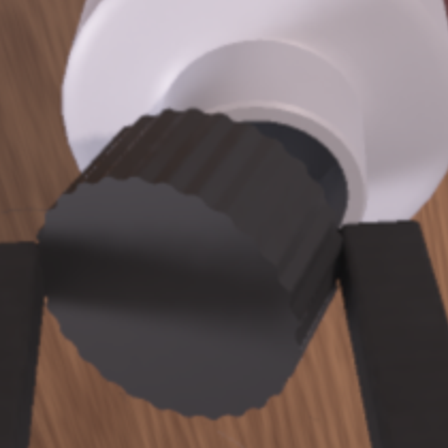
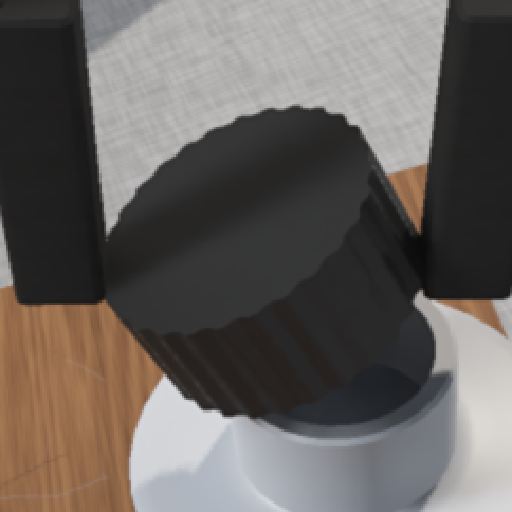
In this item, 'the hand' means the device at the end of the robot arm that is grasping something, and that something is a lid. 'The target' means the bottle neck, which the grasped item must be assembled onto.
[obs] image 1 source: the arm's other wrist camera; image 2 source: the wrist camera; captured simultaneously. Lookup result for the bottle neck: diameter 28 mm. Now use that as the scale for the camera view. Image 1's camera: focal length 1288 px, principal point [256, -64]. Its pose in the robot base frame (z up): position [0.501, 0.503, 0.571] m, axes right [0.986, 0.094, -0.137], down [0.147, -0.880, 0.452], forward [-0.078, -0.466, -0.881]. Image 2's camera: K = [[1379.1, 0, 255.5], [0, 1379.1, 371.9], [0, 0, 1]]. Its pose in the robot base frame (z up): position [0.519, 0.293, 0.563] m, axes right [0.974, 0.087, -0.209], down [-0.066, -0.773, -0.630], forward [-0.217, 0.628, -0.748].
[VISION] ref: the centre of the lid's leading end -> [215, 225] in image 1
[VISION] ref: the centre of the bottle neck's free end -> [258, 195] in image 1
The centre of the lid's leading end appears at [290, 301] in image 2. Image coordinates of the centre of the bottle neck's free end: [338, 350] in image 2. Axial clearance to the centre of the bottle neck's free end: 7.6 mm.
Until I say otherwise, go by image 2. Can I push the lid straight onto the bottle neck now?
No. Swing the lid's rear end 20.9° right, pivoting on its leading end. Move the lid 4.9 mm right and 1.4 mm towards the camera. Then slide it straight on.
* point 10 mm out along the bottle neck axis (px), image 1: [256, 246]
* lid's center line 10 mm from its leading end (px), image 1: [180, 276]
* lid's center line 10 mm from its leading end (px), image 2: [251, 243]
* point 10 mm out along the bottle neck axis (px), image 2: [333, 290]
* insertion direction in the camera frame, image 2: [0.10, 0.66, 0.75]
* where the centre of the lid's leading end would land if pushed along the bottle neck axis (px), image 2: [295, 345]
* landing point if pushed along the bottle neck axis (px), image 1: [219, 187]
